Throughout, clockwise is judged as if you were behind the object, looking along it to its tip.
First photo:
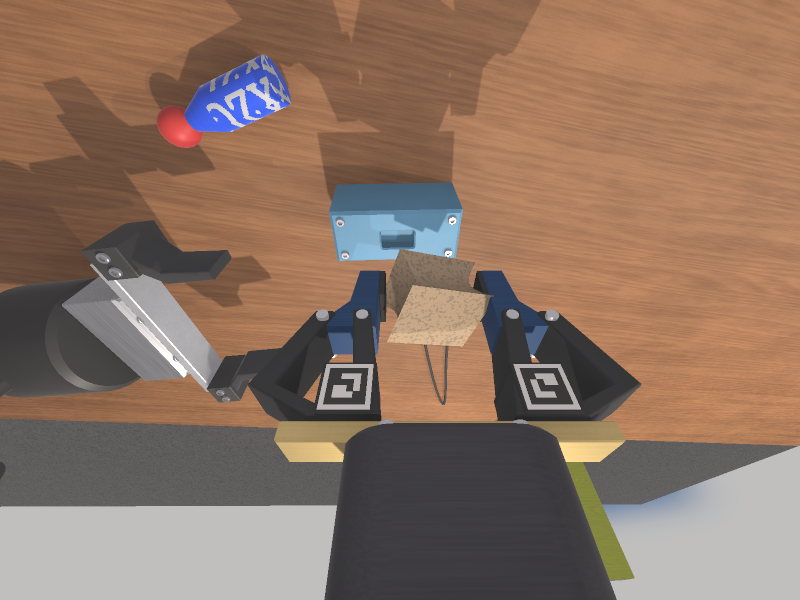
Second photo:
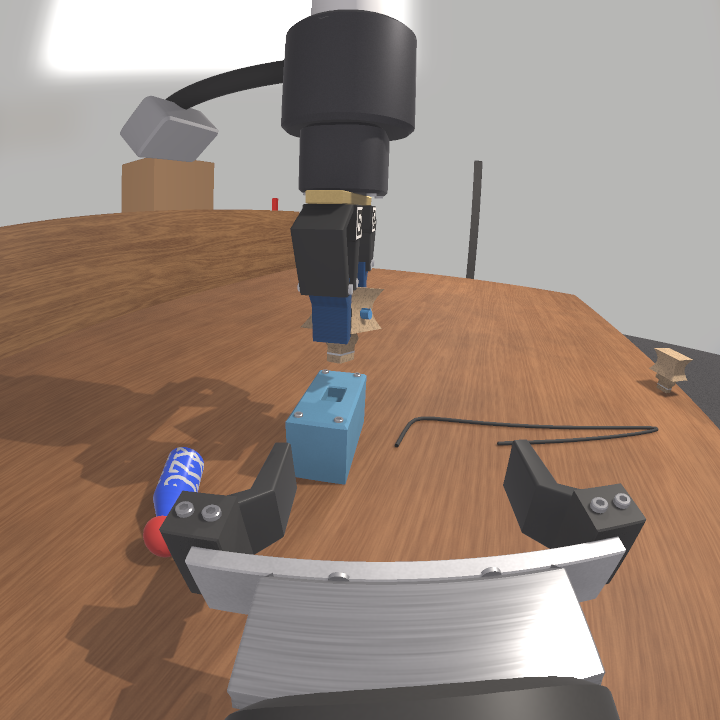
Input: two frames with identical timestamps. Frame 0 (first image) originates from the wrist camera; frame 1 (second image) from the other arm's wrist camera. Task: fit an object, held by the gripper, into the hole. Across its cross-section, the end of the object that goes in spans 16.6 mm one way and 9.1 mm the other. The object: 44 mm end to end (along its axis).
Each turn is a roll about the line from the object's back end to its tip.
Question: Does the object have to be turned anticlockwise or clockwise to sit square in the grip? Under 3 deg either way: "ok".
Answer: anticlockwise
